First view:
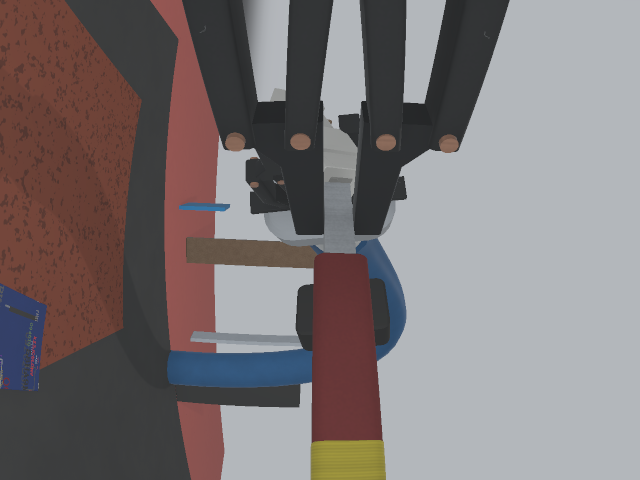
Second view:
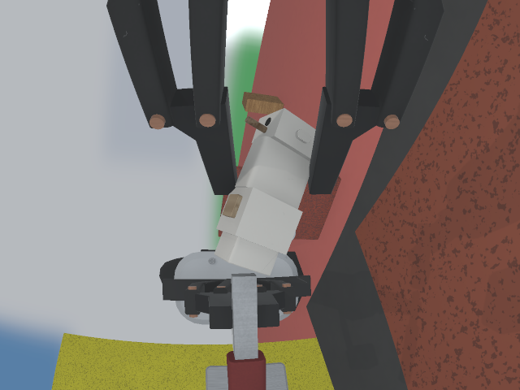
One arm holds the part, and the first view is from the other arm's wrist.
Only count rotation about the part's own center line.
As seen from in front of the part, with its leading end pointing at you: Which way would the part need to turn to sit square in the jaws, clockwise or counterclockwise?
counterclockwise
